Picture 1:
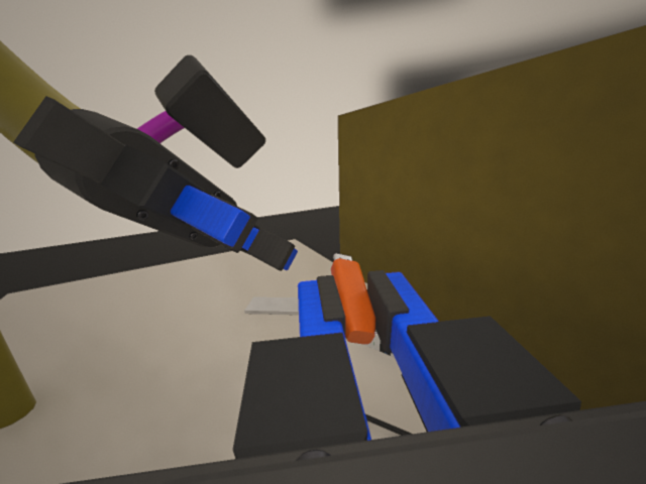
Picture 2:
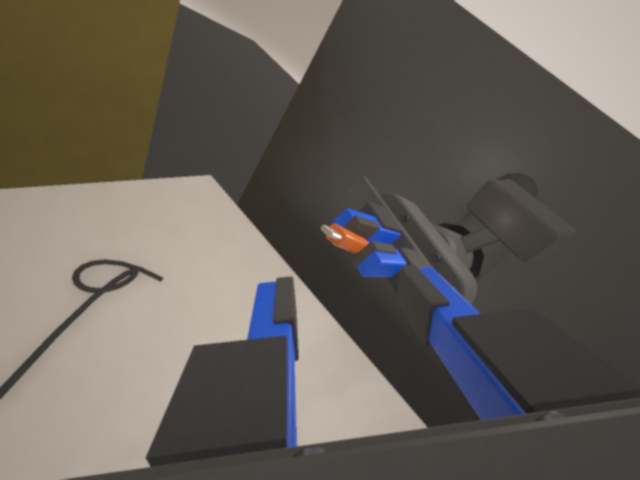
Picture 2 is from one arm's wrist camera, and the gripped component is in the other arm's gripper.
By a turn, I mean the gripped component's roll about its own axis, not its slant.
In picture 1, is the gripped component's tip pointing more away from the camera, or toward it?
away
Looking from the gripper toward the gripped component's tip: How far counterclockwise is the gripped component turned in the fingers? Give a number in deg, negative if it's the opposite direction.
-19
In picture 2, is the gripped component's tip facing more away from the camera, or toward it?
toward
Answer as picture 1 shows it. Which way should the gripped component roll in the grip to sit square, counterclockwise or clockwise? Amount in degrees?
19° counterclockwise
